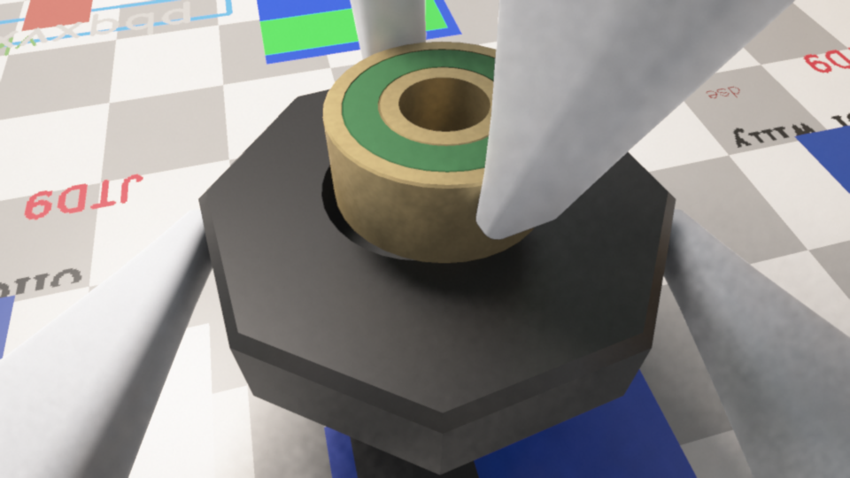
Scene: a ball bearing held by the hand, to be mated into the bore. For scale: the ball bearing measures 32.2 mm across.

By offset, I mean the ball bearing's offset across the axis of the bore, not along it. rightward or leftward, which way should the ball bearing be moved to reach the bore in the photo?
leftward

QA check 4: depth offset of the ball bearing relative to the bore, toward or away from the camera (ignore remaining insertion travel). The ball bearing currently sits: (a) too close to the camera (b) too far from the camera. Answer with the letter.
a
